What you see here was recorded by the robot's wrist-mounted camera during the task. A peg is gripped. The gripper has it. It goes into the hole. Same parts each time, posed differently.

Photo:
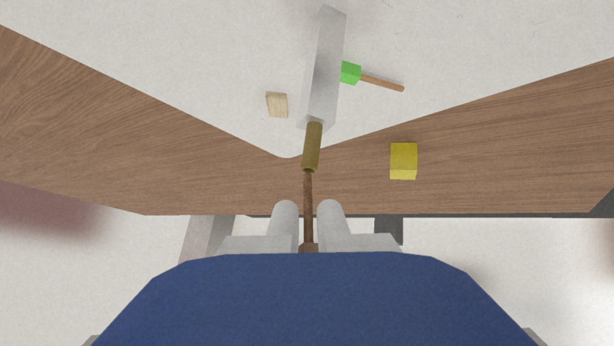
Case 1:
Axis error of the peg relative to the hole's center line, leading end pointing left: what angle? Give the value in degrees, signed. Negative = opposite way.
8
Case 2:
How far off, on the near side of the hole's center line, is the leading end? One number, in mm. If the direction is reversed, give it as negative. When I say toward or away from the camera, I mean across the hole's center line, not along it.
-4.4
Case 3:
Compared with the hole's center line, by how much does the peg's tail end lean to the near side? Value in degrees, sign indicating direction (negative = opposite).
11
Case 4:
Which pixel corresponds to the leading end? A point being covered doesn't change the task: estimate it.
[307, 174]
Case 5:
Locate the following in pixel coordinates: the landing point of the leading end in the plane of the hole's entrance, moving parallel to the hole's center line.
[307, 173]

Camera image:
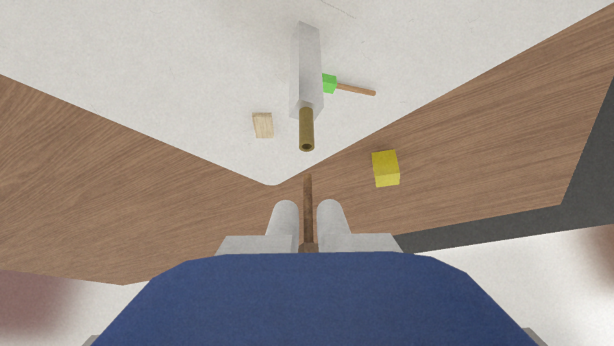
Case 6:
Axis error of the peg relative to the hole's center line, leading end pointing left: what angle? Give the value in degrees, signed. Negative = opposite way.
0
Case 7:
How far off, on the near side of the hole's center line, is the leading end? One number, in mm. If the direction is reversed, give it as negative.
0.3
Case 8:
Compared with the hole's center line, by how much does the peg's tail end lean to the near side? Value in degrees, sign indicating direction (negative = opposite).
0
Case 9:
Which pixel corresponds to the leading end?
[307, 174]
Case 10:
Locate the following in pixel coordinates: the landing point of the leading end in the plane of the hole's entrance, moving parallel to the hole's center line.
[306, 146]

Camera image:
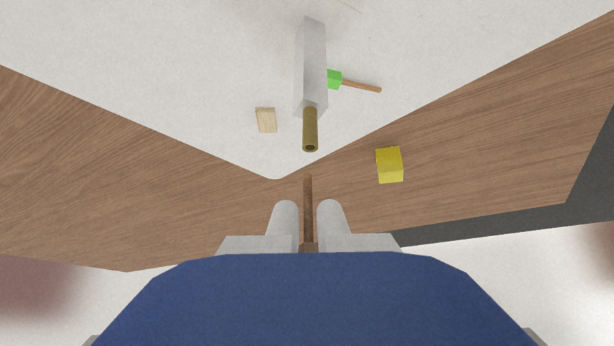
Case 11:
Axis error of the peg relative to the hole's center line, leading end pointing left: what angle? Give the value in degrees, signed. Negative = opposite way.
1
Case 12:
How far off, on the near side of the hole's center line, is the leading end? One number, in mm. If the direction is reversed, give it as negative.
-0.6
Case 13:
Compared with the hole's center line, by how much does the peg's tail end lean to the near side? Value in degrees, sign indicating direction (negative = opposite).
2
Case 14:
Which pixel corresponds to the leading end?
[307, 174]
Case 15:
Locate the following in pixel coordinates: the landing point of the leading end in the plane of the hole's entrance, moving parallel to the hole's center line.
[307, 148]

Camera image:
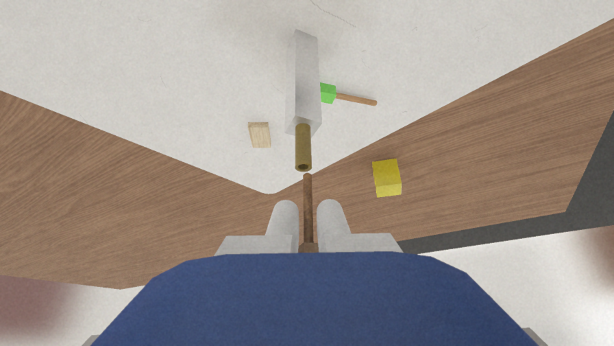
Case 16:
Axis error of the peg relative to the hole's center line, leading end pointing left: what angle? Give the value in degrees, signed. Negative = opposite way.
0
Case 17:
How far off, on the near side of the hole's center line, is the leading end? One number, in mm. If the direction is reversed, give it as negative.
-3.4
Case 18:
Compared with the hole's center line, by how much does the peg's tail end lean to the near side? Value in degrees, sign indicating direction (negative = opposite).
0
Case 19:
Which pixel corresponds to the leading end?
[307, 174]
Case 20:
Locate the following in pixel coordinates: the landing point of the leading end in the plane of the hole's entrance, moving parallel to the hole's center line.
[307, 170]

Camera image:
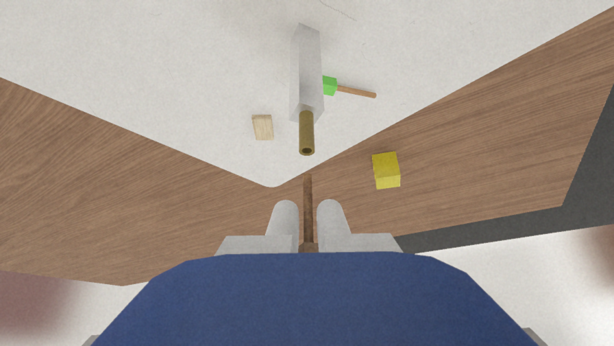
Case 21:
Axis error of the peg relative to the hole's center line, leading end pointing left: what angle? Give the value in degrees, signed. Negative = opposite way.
0
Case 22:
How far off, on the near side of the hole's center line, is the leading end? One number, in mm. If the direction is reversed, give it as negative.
0.0
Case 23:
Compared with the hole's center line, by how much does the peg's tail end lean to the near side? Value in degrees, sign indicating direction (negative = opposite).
0
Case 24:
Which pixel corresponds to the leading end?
[307, 174]
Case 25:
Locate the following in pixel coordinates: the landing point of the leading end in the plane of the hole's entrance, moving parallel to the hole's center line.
[306, 151]

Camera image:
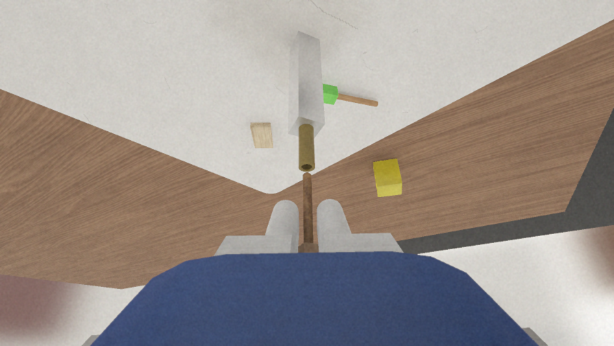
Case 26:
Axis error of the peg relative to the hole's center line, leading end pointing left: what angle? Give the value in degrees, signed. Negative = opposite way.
0
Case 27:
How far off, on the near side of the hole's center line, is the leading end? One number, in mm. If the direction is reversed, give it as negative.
-0.3
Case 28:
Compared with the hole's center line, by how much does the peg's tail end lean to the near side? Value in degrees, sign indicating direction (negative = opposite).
-1
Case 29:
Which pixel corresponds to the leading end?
[306, 173]
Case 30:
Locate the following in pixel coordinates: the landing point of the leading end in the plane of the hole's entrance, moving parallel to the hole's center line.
[306, 167]

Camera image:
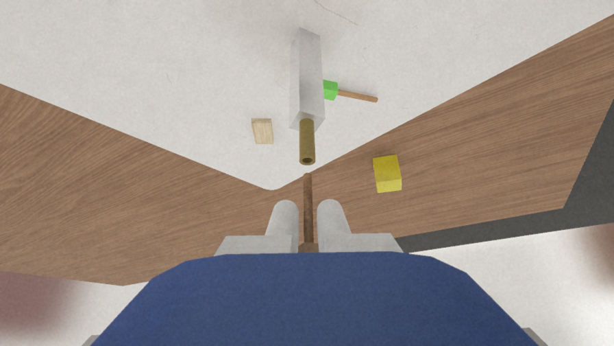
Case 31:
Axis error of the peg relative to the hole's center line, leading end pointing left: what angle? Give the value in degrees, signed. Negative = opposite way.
0
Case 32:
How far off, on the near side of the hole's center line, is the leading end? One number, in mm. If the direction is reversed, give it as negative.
0.1
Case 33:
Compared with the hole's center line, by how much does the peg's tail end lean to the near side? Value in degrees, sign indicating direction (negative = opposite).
0
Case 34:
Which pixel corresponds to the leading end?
[307, 174]
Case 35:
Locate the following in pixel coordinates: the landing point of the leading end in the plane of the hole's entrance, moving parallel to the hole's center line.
[307, 161]

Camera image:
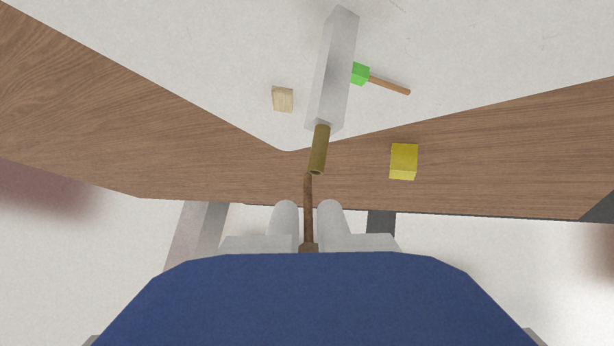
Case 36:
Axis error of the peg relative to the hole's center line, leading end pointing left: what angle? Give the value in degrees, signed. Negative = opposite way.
10
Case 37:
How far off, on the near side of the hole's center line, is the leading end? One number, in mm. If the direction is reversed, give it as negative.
-1.5
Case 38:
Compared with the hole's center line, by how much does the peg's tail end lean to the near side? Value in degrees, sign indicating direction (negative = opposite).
13
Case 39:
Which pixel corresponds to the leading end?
[307, 174]
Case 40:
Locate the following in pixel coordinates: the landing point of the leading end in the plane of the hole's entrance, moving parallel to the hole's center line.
[307, 172]
